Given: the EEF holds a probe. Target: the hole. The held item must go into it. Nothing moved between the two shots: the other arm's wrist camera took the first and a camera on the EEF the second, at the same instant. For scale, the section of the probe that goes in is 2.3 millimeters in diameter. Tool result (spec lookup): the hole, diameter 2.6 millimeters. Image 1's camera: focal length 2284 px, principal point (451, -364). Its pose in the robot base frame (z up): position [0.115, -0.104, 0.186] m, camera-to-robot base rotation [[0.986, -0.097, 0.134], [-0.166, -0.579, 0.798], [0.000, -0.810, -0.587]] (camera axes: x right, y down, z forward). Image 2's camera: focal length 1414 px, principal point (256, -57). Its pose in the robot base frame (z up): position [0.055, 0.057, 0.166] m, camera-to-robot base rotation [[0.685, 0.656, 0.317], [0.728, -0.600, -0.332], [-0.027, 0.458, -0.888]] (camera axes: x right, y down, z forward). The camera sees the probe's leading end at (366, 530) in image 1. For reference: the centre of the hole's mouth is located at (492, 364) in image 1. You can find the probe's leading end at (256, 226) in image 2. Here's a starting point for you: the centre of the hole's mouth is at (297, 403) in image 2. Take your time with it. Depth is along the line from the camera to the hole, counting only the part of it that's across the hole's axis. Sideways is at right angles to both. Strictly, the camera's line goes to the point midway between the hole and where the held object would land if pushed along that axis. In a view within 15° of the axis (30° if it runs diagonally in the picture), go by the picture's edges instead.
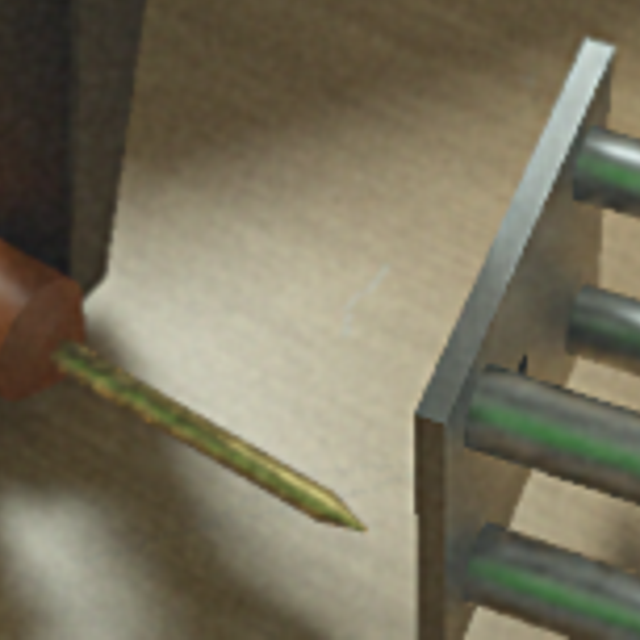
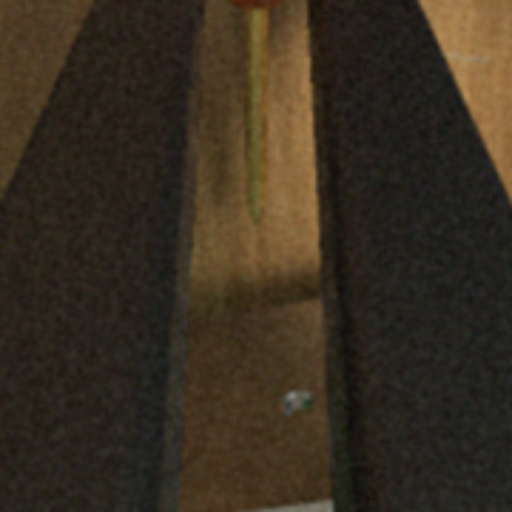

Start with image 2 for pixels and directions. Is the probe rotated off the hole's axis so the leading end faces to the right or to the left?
Left

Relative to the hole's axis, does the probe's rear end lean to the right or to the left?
Right

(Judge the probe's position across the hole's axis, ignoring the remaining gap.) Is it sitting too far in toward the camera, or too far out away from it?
Too far out away from it
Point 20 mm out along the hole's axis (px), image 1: (211, 273)
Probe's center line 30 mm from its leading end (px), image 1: (41, 340)
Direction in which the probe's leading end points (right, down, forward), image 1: [0.83, 0.29, -0.47]
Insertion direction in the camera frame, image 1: [0.93, 0.21, -0.29]
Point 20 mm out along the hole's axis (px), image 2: (253, 248)
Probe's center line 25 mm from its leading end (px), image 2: (256, 24)
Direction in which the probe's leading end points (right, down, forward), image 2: [0.00, 0.91, 0.42]
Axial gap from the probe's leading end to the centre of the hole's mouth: 8.0 mm
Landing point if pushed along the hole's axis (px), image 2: (271, 282)
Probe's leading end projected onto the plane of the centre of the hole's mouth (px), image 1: (475, 568)

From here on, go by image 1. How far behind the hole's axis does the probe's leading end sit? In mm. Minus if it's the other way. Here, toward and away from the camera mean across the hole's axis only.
14.1

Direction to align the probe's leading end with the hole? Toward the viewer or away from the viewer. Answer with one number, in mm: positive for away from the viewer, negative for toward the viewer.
-14.1
